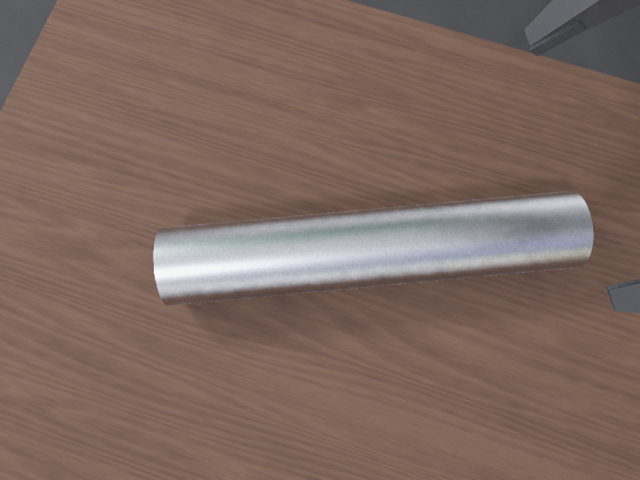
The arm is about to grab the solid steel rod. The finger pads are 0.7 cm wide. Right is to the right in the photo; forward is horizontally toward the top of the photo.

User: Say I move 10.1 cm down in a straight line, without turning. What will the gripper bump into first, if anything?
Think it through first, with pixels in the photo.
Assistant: Path of the gripper's tip: [568, 163] to [479, 235]
Height above the table: 8.4 cm to -1.7 cm
After 8.1 cm, a finger hits the table at [471, 146].
Answer: The table
